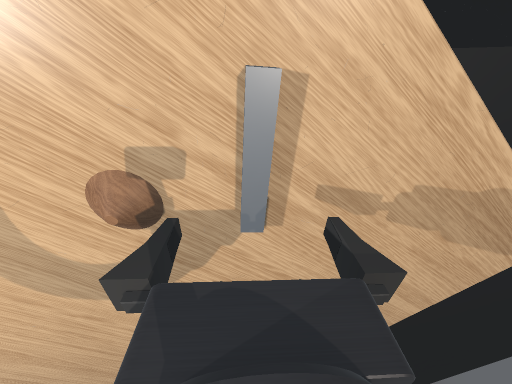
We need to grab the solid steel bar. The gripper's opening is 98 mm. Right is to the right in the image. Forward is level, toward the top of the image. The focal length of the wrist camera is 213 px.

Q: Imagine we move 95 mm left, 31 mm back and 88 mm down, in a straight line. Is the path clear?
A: No

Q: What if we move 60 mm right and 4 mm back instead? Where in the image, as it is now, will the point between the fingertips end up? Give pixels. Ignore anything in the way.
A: [339, 227]

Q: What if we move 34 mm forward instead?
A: [254, 182]
